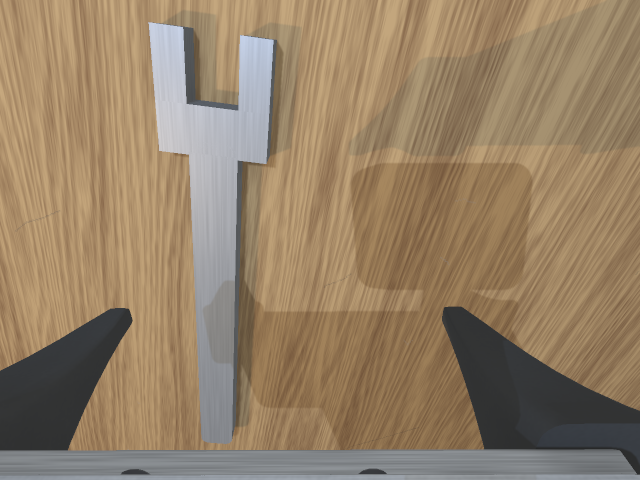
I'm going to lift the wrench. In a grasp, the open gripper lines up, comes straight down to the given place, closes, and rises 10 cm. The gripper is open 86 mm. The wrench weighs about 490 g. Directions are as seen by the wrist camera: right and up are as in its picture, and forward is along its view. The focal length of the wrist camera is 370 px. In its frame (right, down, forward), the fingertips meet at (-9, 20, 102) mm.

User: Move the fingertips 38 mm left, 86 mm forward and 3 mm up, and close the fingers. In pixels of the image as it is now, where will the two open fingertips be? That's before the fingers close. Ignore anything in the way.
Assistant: (142, 275) and (311, 274)

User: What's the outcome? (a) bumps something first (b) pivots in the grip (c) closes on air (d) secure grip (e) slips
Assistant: d

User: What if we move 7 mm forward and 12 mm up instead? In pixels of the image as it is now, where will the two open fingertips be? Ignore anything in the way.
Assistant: (142, 271) and (435, 269)

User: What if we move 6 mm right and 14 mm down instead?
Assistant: (152, 364) and (464, 363)

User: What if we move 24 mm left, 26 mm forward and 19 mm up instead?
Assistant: (98, 245) and (347, 244)
